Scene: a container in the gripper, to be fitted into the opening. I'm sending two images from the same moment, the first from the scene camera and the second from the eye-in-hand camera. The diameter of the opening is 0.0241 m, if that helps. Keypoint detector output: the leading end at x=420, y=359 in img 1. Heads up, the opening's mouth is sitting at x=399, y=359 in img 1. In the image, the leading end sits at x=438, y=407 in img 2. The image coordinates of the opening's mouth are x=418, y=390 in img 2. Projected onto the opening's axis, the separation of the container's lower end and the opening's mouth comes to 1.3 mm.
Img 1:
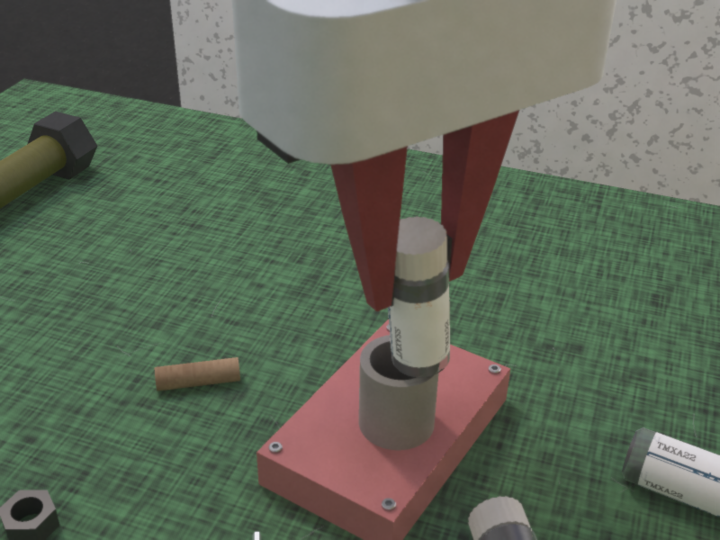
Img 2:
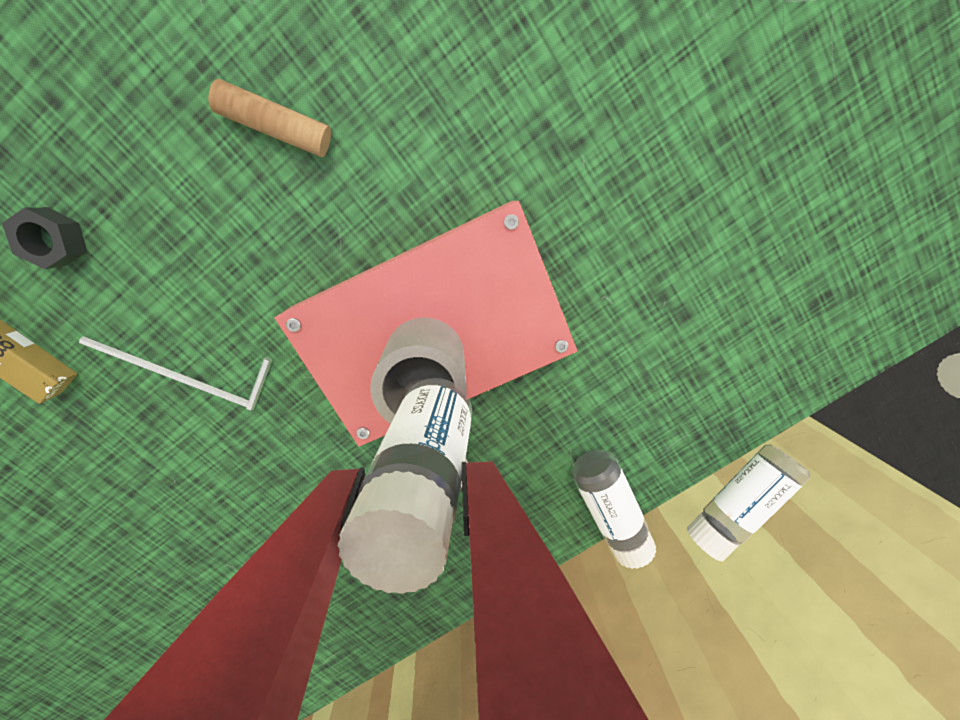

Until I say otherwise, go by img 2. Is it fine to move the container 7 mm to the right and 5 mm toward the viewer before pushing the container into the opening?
Not yet. That move goes the wrong way. Tilt the container's rear end 6° to the right, pivoting on its leading end. Shift the container 7 mm to the left and 5 mm toward the viewer. Then guide it straight in.
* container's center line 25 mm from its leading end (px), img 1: x=418, y=313
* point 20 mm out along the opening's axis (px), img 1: x=401, y=320
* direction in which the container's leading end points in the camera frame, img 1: [0.07, 0.77, 0.64]
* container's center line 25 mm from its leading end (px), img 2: x=425, y=448
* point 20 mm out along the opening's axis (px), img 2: x=413, y=419
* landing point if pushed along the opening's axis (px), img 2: x=438, y=405
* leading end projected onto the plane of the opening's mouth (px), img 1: x=420, y=362
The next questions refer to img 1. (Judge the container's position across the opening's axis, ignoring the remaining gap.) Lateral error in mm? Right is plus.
8 mm
